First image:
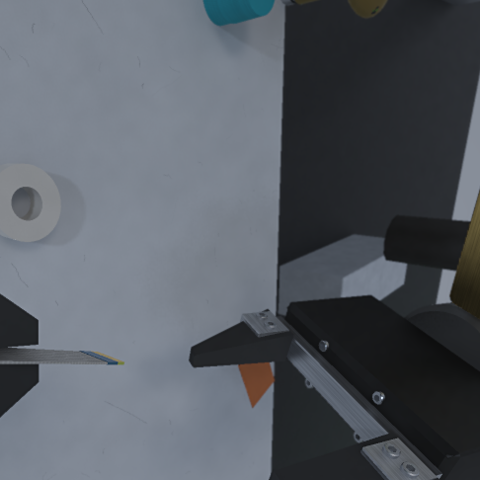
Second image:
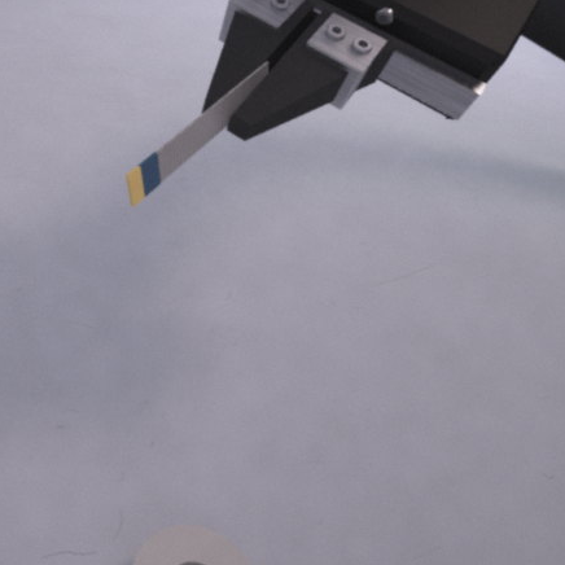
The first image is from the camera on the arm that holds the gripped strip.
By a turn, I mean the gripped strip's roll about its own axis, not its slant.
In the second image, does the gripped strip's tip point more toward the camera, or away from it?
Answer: Toward

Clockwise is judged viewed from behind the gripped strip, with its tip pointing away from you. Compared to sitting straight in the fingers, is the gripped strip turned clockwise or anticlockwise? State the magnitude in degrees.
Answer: 17° clockwise

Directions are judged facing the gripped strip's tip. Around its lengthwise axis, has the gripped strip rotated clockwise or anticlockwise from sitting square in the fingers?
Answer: Anticlockwise
